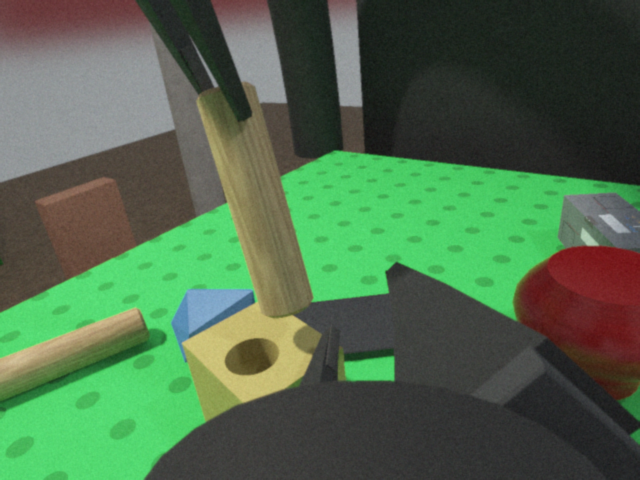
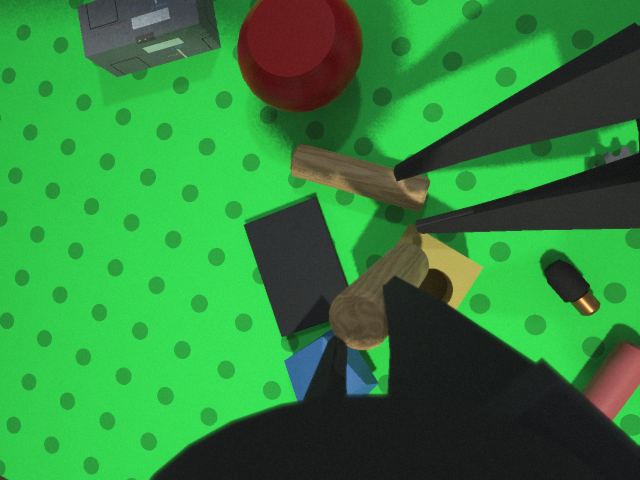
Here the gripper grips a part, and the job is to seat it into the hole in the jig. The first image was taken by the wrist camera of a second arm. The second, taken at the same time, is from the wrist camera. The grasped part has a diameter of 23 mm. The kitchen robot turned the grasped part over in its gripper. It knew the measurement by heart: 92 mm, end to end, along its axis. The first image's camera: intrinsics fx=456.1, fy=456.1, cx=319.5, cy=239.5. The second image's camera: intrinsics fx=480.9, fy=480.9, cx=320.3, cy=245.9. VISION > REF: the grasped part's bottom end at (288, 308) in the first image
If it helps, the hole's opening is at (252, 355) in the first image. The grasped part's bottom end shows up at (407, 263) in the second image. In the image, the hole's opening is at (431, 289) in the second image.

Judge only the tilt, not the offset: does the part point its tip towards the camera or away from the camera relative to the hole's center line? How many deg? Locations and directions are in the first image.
Towards, 16 degrees
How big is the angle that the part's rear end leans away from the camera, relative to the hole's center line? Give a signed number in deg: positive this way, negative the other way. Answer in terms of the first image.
16
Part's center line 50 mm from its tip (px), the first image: (255, 194)
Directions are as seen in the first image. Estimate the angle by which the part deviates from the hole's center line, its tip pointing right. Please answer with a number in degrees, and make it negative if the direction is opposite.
6
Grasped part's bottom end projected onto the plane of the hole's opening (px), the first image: (293, 339)
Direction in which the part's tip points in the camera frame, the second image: [0.36, -0.19, 0.91]
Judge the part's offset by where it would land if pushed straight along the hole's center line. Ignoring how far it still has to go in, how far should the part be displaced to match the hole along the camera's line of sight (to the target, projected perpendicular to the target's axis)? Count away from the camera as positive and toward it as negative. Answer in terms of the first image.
-4.5 mm
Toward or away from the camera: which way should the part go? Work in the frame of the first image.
Toward the camera
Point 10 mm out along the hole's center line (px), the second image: (432, 290)
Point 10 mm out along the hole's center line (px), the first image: (248, 337)
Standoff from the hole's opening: 17.1 mm
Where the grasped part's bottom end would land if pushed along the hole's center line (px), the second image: (407, 263)
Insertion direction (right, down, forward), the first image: [0.10, 0.89, 0.45]
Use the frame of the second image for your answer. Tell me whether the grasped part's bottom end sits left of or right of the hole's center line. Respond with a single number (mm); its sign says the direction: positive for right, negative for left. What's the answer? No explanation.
-12.9
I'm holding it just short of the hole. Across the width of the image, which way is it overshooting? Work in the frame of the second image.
To the left.
